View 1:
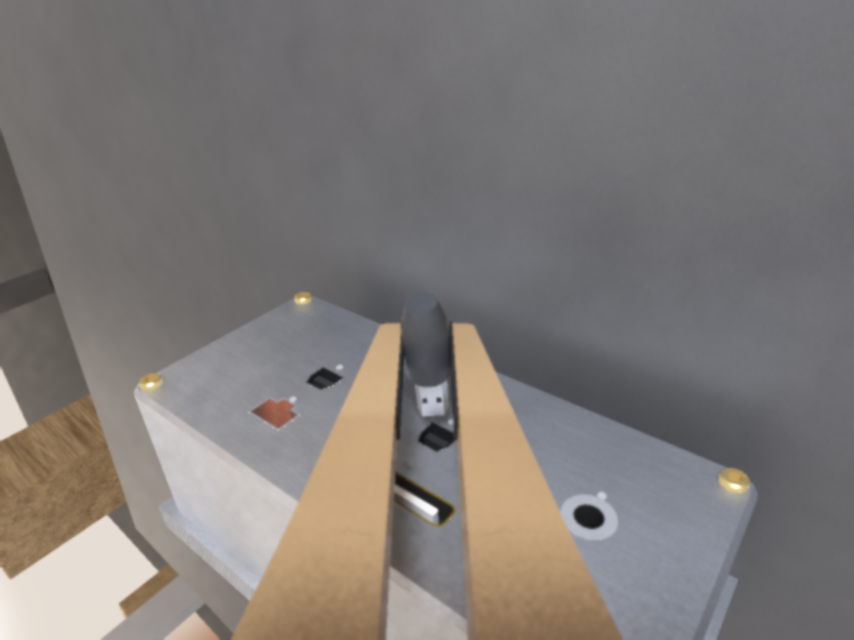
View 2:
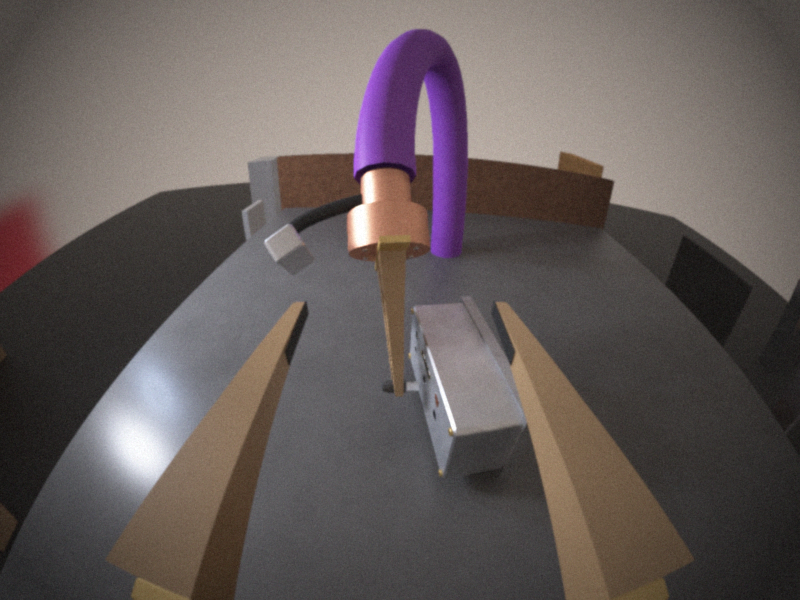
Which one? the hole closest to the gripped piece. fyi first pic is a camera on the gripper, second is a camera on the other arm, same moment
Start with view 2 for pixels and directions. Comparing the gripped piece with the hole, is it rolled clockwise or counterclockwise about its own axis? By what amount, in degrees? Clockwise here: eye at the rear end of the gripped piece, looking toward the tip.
Counterclockwise, 38 degrees
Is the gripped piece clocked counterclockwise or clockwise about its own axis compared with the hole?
Counterclockwise
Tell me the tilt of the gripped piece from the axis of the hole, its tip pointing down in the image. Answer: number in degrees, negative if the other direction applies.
+4
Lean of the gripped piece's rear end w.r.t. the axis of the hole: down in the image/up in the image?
Up
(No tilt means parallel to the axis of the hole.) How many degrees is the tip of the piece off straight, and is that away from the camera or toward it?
4°, away from the camera
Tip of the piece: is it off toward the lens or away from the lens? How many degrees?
Away from the lens, 4°
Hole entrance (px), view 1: (436, 437)
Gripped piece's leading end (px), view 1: (433, 406)
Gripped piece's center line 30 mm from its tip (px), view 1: (422, 313)
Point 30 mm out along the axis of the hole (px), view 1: (433, 341)
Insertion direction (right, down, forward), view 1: [0.03, 0.85, 0.53]
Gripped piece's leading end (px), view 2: (418, 385)
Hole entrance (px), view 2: (424, 379)
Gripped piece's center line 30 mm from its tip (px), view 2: (385, 386)
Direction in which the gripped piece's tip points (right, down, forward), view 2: [0.98, 0.03, 0.19]
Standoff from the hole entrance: 6.1 mm
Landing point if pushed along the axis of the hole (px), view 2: (424, 385)
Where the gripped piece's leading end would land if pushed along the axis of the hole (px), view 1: (434, 423)
